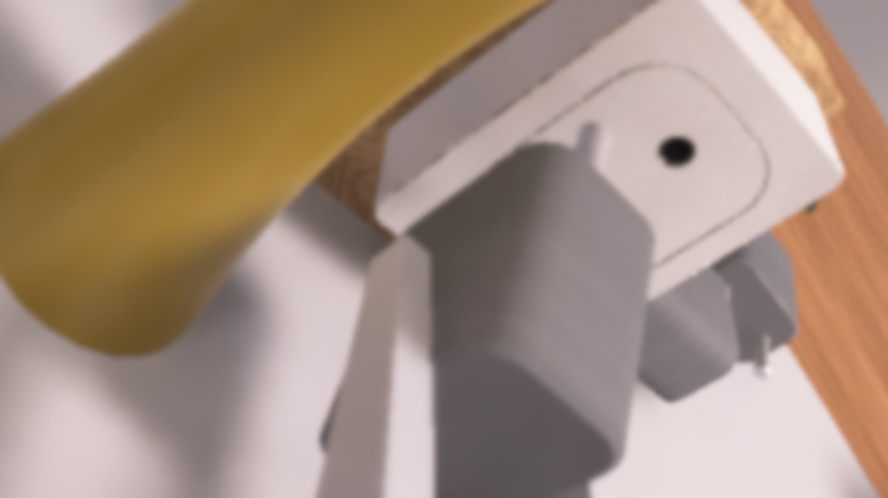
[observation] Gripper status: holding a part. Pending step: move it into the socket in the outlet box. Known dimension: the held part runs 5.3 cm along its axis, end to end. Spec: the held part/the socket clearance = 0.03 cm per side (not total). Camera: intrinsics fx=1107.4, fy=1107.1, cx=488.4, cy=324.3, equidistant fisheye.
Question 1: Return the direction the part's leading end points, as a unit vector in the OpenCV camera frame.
[0.20, -0.68, 0.71]

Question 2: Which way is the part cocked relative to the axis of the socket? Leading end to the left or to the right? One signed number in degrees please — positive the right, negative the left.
10.0

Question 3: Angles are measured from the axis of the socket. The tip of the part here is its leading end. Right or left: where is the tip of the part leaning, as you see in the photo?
right

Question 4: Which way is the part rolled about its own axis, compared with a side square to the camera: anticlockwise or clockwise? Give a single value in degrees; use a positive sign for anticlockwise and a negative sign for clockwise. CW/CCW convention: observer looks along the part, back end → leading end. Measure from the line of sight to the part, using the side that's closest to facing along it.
-33.9

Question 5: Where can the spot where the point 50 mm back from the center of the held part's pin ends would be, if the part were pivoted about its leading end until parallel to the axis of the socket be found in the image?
(551, 444)

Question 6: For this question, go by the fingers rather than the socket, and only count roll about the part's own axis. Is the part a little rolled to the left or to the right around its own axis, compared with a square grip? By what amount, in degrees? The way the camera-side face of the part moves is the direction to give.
Left, 3.5 degrees

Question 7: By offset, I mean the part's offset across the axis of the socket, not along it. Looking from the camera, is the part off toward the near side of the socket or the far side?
Near side

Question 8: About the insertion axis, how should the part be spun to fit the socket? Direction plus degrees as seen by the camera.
CW 3.1°

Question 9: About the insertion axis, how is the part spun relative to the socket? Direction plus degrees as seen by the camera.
CCW 3.1°

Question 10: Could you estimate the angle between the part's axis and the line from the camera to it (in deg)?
36.3 degrees

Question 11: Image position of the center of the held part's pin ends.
(544, 167)

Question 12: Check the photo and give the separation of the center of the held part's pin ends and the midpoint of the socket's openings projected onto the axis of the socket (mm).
5.0 mm

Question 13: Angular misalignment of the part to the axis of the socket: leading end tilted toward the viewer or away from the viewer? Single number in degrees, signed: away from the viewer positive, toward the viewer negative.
1.4

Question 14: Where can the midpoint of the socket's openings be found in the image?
(624, 186)
